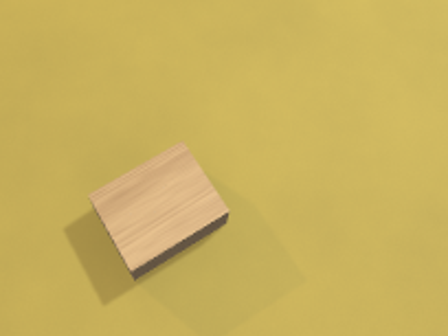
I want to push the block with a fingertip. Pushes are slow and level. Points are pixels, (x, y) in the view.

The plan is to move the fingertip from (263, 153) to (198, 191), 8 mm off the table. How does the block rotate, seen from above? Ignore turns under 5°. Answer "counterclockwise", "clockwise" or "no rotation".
no rotation
